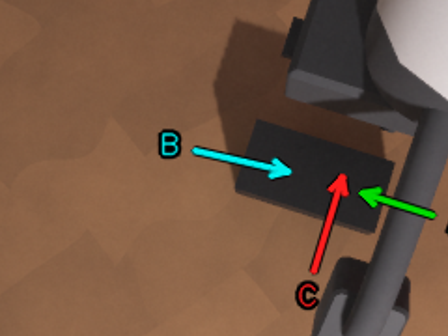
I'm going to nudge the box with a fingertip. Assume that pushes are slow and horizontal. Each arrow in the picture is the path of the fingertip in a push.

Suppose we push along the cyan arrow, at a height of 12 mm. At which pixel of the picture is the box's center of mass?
(313, 178)

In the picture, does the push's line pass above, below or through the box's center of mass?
Through it

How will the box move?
It slides along with almost no turn.
